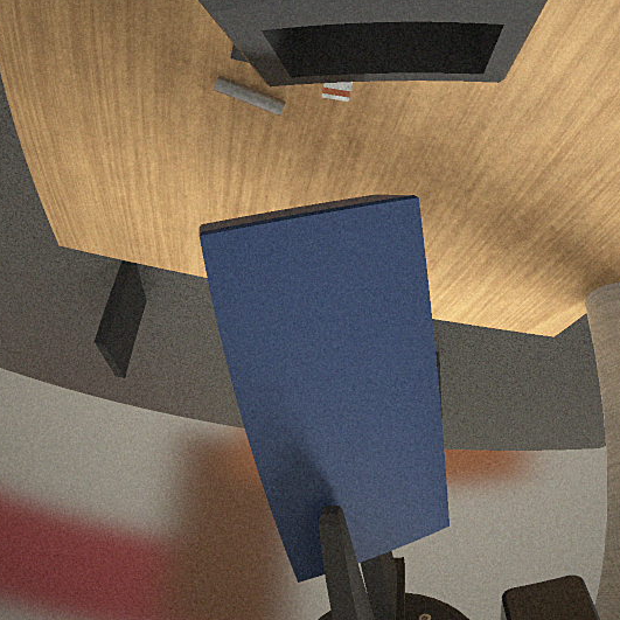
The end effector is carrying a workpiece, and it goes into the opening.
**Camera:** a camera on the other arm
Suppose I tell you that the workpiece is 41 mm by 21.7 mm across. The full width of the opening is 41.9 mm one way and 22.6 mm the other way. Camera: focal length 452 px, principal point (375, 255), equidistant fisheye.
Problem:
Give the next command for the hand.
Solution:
Tilt the workpiece's tail end 8.4 degrees left and 10.6 degrees towards the camera, pivoting on its tip. Turn it 25.4 degrees counterclockwise, as seen from its tail end. Shift the workpiece 16 mm right and 9 mm towards the camera. Then push it straight in.
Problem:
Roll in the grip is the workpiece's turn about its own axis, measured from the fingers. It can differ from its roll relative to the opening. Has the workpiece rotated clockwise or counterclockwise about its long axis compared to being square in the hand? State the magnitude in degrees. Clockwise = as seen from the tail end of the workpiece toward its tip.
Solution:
clockwise, 25.4 degrees
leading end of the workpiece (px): (301, 209)
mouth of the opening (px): (384, 50)
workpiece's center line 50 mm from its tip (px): (339, 429)
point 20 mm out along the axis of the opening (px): (384, 149)
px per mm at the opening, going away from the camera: 2.3
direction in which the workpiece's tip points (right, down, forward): [-0.13, -0.97, -0.19]
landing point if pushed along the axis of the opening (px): (305, 68)
